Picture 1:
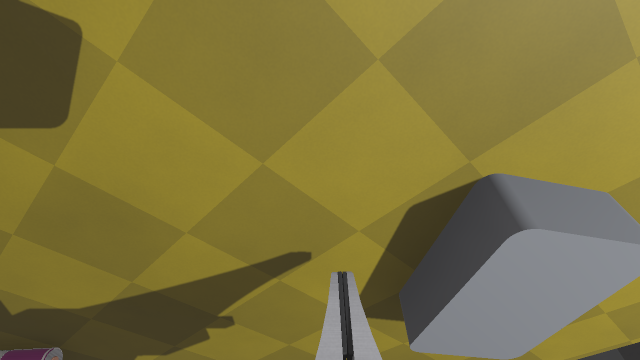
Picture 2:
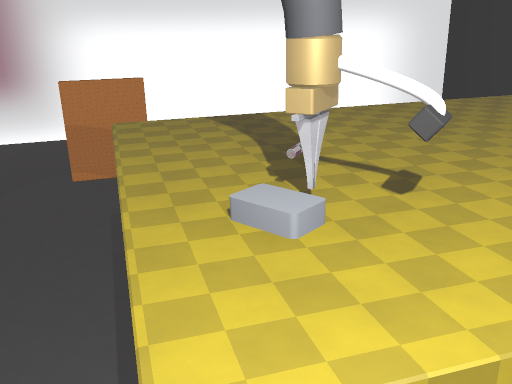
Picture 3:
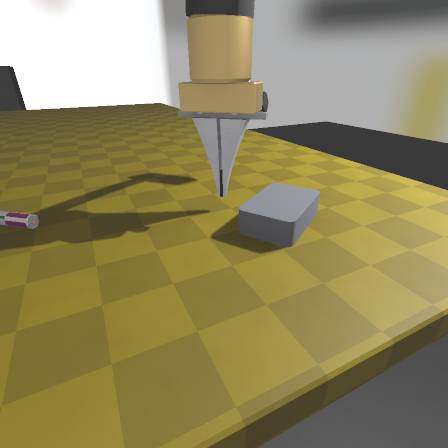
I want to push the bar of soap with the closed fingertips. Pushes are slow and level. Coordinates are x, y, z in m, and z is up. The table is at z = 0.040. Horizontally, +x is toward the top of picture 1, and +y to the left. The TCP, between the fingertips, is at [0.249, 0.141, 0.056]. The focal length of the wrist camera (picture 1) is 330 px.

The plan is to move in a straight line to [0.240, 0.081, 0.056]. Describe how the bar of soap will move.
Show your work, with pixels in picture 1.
The push goes from [341, 275] to [490, 286].
In picture 1, it goes mostly right.
The center of mass is at [502, 280]. Projected to the push's height, it's at [506, 288].
The push's line passes through the center of mass.
Pushing right, through the center of mass, slides it with almost no turn.
Answer: It slides along with almost no turn.
